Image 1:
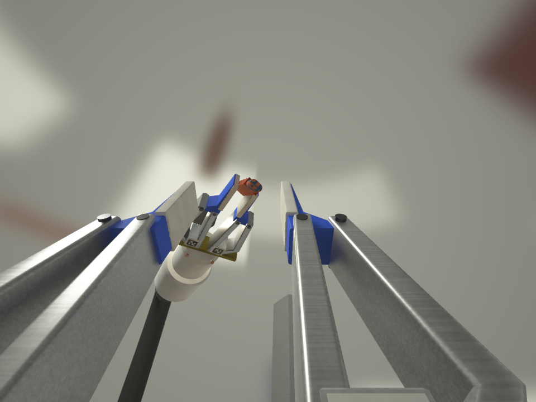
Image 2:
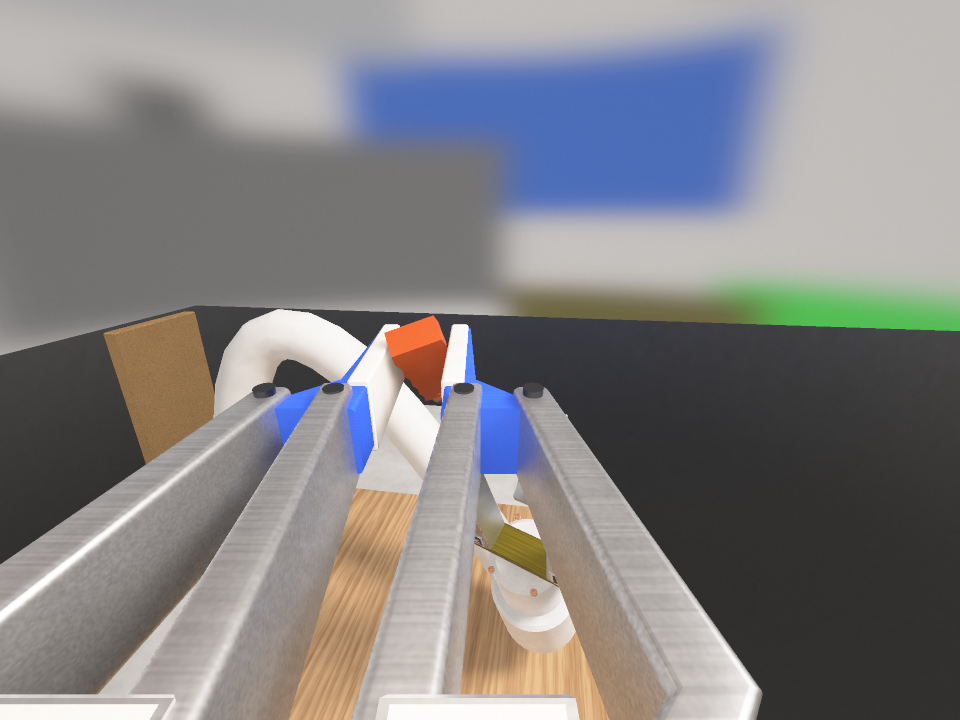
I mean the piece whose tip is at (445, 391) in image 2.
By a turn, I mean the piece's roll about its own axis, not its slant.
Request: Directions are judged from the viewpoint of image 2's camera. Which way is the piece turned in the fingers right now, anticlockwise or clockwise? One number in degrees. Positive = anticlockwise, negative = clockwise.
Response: 20

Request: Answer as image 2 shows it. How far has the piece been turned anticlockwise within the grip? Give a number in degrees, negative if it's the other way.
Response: 20

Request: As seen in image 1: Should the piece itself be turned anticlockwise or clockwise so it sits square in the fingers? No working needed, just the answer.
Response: Anticlockwise
